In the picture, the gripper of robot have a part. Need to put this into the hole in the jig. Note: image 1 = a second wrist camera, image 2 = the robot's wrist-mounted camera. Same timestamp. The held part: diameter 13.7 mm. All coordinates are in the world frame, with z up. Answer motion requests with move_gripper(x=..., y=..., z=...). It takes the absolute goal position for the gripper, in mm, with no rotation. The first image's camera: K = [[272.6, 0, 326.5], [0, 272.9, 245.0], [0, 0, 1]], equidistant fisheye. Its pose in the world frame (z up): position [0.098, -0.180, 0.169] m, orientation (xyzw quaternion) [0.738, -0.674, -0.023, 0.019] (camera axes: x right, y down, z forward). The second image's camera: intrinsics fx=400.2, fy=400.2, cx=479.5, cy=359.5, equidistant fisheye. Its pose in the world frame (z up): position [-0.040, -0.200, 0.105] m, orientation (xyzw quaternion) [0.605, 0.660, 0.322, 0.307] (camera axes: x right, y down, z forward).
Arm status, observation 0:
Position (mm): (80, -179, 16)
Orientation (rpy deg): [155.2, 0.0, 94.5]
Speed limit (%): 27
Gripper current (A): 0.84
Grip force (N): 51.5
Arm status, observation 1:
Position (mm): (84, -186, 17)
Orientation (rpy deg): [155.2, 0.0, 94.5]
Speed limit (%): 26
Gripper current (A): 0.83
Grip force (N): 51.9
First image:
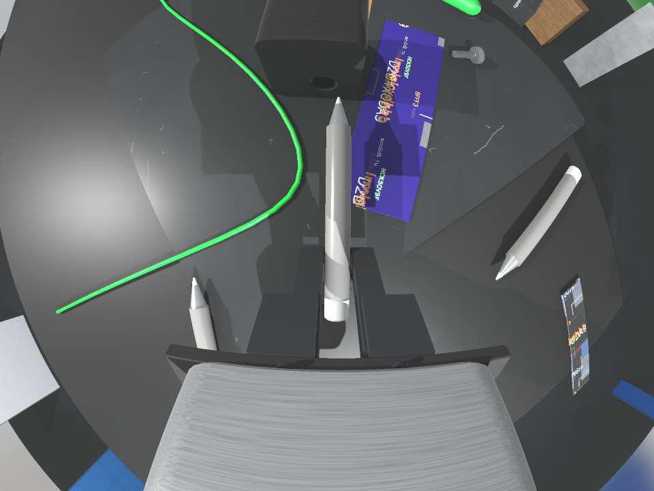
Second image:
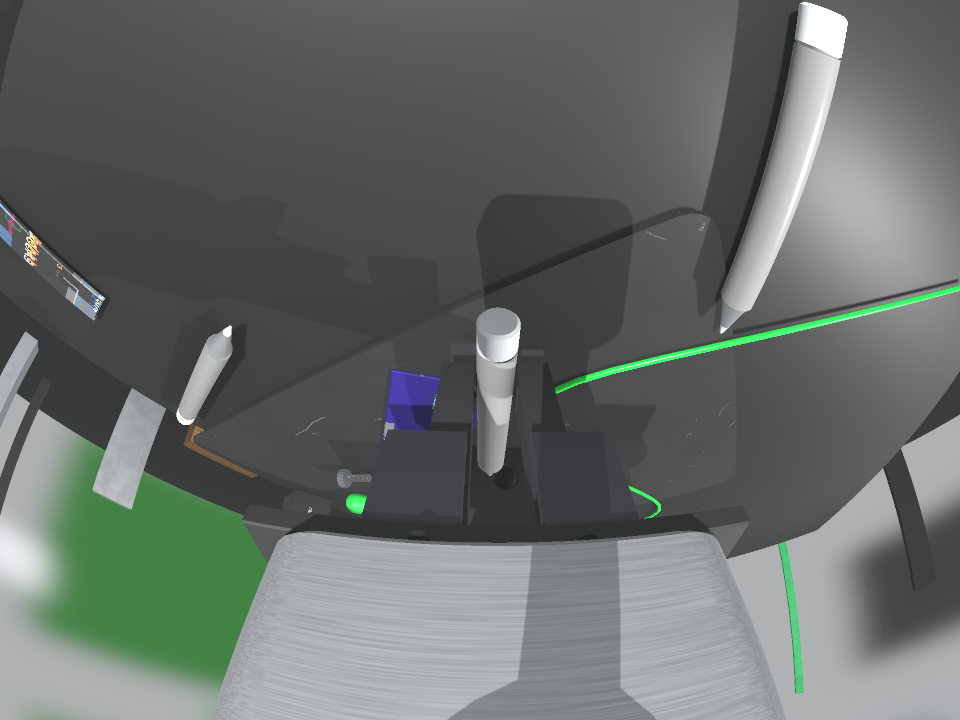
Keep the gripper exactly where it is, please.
move_gripper(x=84, y=-186, z=17)

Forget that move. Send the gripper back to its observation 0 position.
move_gripper(x=80, y=-179, z=16)
